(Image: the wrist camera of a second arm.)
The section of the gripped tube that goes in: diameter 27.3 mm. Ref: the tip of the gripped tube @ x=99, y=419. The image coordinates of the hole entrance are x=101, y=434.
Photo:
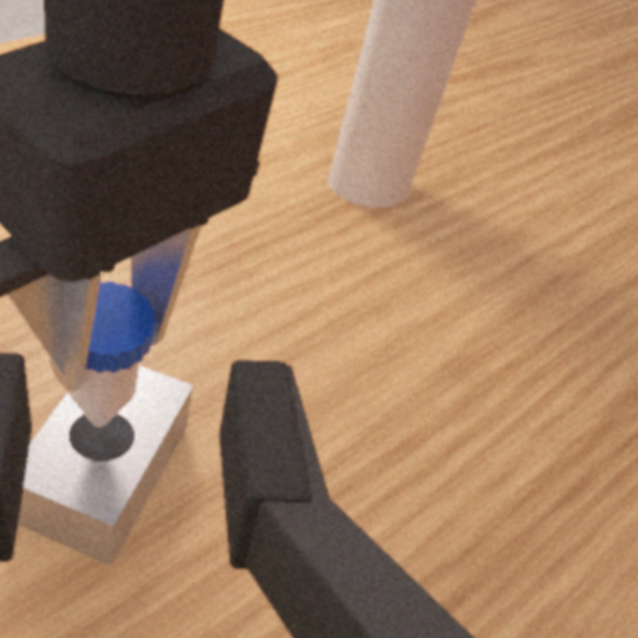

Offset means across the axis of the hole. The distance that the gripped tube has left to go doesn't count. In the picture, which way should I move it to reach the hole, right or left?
right
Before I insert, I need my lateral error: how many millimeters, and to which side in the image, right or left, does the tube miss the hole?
1 mm, left
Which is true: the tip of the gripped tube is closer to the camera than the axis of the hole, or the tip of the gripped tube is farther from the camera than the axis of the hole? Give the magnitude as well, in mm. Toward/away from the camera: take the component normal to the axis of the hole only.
1 mm farther
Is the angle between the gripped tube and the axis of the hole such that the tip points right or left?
Left
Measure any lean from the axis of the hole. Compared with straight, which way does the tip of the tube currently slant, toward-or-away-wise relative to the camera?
Away from the camera
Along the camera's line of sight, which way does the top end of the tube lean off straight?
Toward the camera
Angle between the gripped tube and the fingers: 0°
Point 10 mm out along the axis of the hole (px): x=102, y=418
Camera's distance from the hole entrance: 29.9 cm
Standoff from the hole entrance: 8 mm
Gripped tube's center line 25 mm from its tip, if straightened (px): x=99, y=376
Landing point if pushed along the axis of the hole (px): x=98, y=432
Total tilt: 7°
